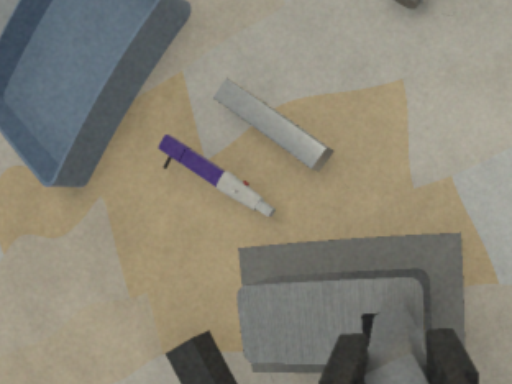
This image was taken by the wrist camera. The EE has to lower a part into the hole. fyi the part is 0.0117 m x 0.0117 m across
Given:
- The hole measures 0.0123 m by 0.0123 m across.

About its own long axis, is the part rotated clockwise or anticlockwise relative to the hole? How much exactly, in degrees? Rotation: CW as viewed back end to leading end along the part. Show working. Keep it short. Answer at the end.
Across its leading end, its midline runs from (380, 331) to (411, 316)
Matched to the hole, that would run from (378, 325) to (412, 323)
So it's rolled about 24° anticlockwise
So: 24° anticlockwise
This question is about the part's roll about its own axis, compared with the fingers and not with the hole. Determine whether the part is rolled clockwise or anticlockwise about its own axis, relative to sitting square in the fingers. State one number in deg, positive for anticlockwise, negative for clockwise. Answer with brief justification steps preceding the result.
Across its leading end, its midline runs from (380, 331) to (411, 316)
Square in the fingers, that would run from (378, 325) to (412, 323)
So it's rolled about 24° anticlockwise
So: 24
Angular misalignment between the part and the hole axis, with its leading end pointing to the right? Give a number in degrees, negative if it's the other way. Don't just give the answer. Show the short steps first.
Leading end at (395, 324)
50 mm back along its center line: (398, 370)
If it were straight, that would be at (365, 369)
The difference has a component of 32.9 px to the right
At about 4.15 px/mm, that's 32.9 / 4.15 = 7.9 mm
Its back end leans asin(7.9 / 50) = 9° that way, so its leading end points to the left
So: -9
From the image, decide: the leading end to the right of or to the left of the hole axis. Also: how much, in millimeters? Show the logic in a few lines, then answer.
Leading end at (395, 324), hole at (379, 329)
Gap along the axis ≈ 4.4 mm
Pushed straight in, it lands at (397, 321)
Its miss has a component of 18.5 px to the right
Scale that way ≈ 2.79 px/mm
Offset = 18.5 / 2.79 = 6.6 mm
So: 6.6 mm right
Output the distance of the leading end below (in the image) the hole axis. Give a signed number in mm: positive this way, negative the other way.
-3.4
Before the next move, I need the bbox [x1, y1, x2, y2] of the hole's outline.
[361, 312, 397, 346]
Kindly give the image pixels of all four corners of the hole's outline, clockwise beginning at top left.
(361, 313), (395, 312), (397, 346), (363, 346)
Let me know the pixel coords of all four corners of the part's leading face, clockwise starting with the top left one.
(372, 317), (403, 301), (418, 331), (388, 346)
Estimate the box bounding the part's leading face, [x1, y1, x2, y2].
[372, 301, 418, 346]
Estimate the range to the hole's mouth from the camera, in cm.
16.3 cm
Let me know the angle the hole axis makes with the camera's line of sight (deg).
17
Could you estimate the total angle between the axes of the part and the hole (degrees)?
9
